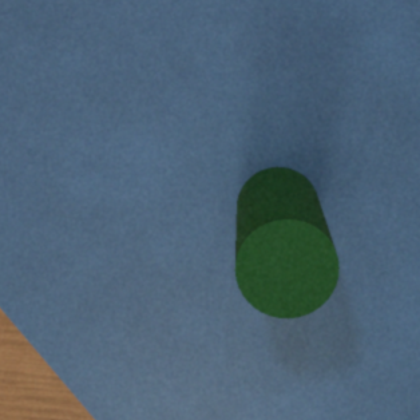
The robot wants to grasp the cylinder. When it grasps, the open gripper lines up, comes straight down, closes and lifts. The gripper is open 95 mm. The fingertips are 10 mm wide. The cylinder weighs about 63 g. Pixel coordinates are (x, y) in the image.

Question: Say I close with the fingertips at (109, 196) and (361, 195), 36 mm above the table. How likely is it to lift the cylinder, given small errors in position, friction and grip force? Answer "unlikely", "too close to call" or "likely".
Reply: too close to call
